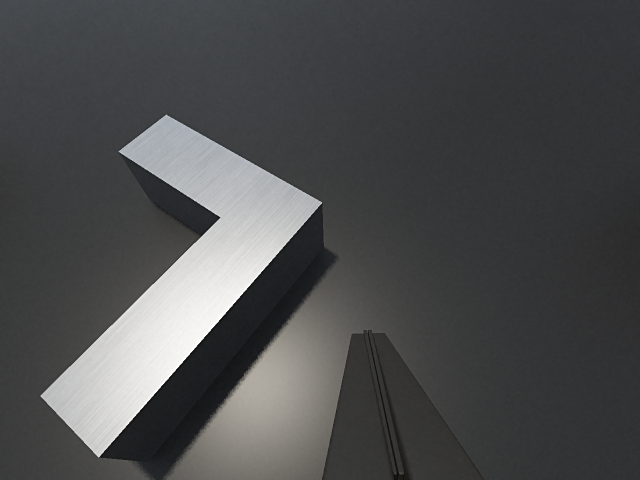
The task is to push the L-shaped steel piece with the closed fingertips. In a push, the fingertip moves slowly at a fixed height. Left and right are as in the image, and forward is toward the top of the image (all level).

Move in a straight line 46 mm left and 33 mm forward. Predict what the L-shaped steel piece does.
It slides along with almost no turn.

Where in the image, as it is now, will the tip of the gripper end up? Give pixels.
[207, 248]

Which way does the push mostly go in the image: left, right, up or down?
left
